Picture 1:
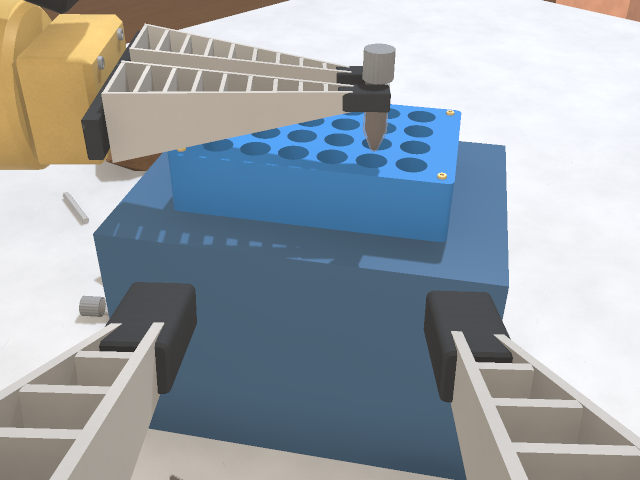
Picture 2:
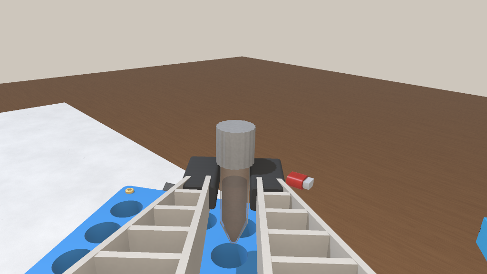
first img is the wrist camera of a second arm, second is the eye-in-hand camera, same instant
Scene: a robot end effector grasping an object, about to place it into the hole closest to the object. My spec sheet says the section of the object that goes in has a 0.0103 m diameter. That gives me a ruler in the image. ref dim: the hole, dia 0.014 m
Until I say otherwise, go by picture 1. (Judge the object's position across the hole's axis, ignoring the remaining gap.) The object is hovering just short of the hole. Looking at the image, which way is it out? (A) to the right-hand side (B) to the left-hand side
A
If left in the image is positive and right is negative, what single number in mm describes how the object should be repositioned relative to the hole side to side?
+1 mm
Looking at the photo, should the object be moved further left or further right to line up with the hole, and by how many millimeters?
Further left, 1 mm
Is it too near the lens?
Yes
